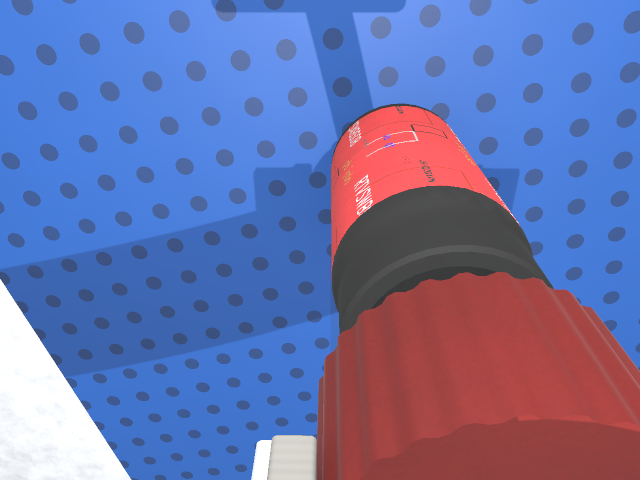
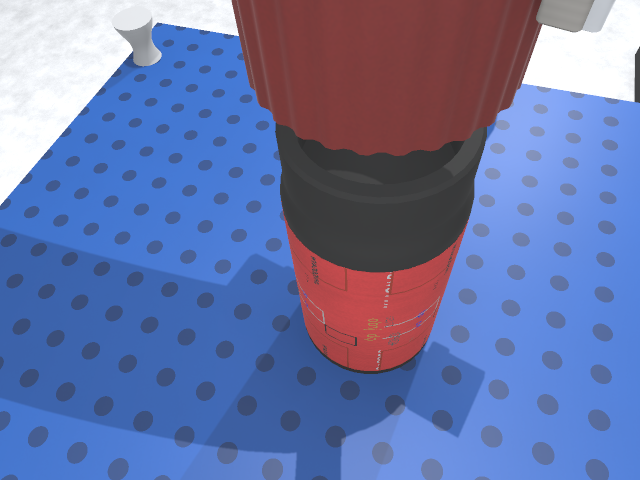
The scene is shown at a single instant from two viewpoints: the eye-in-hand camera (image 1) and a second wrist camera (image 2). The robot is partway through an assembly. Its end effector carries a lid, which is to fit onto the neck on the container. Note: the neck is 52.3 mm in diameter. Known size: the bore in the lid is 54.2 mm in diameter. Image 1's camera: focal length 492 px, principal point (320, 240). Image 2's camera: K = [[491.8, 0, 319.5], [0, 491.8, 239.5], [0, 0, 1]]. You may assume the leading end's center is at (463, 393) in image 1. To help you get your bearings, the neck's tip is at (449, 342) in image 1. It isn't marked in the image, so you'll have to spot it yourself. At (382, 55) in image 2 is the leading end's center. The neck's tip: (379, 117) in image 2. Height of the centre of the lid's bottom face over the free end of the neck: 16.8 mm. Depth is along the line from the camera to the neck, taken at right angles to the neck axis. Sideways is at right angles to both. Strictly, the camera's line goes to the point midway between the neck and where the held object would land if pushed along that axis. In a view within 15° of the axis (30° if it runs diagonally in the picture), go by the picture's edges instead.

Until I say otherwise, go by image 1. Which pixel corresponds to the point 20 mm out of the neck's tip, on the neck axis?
(470, 409)

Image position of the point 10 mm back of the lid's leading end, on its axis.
(476, 433)

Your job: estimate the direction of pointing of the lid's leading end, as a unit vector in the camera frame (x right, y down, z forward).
[0.02, -0.50, 0.87]

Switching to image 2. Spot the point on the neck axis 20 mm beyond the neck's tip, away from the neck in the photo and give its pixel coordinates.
(383, 46)

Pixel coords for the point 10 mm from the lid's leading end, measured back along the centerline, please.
(384, 13)

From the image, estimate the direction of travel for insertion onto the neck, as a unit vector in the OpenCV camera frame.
[0.05, 0.55, 0.83]

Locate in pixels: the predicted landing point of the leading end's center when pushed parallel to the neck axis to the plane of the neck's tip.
(378, 113)

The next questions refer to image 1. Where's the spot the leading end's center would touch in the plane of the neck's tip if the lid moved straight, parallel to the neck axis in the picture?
(446, 338)

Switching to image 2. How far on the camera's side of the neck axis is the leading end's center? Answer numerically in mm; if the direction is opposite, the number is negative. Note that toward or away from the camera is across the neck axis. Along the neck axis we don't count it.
-1.4

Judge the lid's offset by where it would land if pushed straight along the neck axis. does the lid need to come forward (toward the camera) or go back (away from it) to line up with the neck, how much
forward, 1.4 mm

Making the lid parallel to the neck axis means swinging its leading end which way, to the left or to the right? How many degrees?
0.0 degrees
